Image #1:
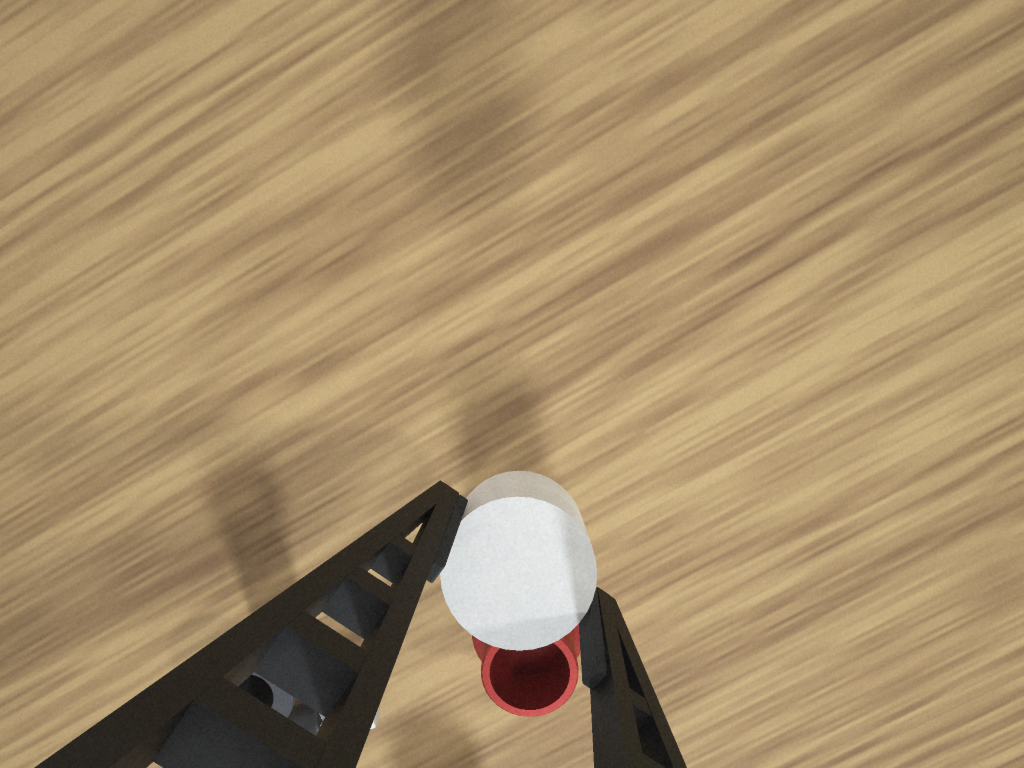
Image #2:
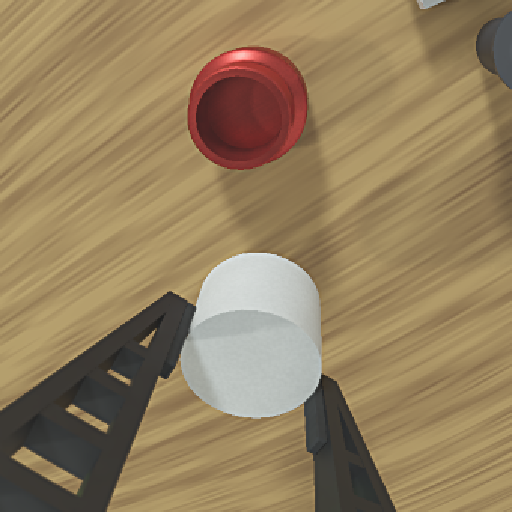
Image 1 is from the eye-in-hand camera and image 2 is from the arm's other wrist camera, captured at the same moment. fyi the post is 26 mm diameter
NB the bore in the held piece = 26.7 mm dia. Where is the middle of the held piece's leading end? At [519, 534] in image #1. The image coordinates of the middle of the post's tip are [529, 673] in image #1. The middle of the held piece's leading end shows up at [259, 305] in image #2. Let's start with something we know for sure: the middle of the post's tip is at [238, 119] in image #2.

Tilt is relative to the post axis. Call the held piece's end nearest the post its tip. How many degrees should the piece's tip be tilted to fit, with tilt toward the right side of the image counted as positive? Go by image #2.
2°
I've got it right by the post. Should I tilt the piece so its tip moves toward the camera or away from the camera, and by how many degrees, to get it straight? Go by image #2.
Tip away from the camera, 4°
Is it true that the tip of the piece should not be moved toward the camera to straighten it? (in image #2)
Yes
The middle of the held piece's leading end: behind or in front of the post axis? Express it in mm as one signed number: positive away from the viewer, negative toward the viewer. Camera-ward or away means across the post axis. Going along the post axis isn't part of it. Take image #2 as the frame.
39.3
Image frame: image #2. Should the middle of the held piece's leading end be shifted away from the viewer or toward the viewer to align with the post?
Toward
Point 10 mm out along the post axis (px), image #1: [530, 698]
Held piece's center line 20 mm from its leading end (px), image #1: [518, 566]
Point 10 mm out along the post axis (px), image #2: [232, 126]
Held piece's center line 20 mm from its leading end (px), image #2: [252, 355]
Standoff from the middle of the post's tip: 13.3 mm
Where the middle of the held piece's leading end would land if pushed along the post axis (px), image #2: [264, 281]
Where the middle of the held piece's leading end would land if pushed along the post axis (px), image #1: [519, 513]
